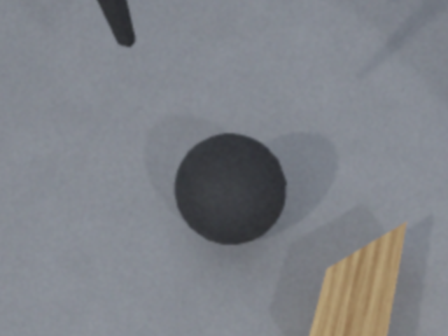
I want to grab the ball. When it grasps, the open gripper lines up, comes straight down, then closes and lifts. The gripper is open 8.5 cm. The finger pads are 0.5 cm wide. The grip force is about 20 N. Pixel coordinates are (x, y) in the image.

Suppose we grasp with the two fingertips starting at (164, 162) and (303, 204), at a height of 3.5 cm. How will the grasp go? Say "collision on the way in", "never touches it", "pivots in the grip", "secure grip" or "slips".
secure grip
